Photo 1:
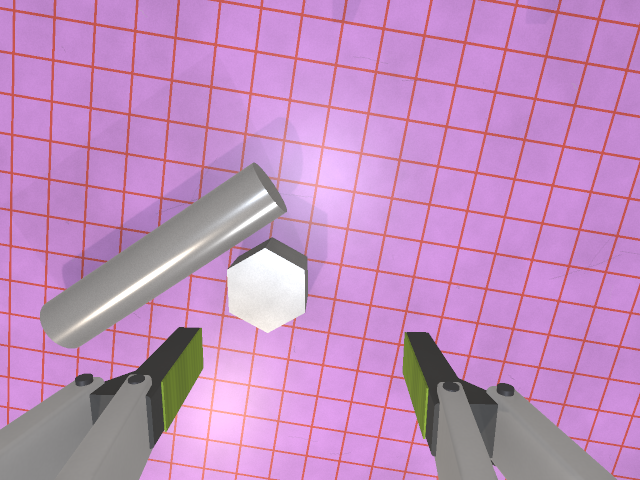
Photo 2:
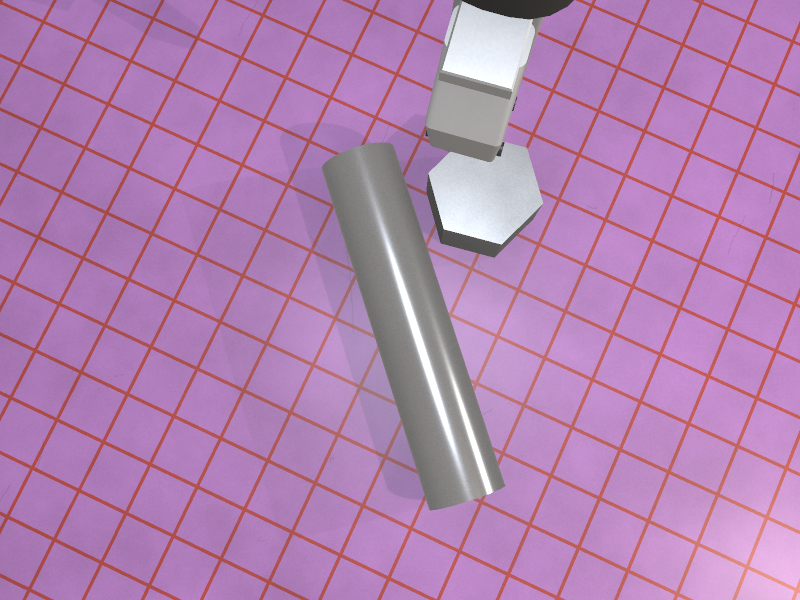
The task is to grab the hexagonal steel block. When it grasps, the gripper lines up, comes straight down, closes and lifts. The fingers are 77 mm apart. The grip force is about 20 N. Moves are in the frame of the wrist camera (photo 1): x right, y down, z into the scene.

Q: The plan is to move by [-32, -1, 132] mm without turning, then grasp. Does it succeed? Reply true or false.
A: true

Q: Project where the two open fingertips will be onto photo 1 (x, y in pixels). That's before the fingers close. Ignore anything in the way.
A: [206, 299] and [319, 301]

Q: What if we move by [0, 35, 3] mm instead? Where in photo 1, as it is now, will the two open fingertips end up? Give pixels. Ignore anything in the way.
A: [205, 433] and [401, 439]

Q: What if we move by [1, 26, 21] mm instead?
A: [218, 396] and [397, 401]
